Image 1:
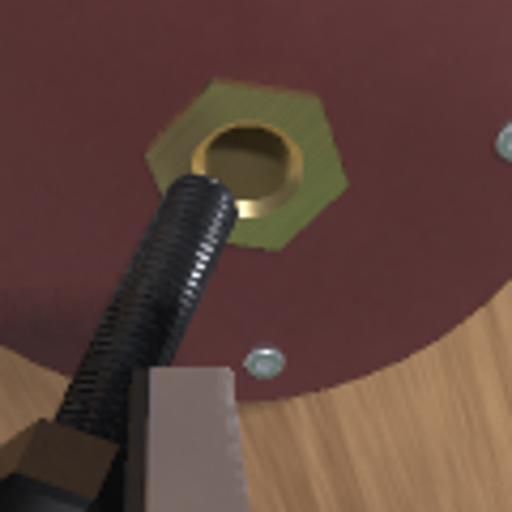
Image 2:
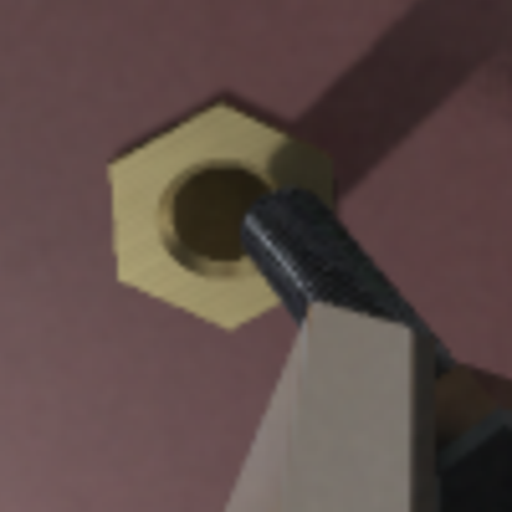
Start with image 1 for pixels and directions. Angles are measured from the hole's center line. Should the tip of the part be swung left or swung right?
It should be swung left.

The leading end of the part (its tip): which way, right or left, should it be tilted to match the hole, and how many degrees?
Left, 18.1°

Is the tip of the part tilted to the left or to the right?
The tip is tilted to the right.

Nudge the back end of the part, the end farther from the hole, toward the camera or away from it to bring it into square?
Toward the camera

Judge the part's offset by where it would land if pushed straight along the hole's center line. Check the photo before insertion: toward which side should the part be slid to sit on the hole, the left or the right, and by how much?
The right, 4.7 mm

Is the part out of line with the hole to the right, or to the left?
left

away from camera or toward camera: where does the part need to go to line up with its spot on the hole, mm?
toward camera, 1.9 mm

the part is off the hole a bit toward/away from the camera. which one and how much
away, 1.9 mm
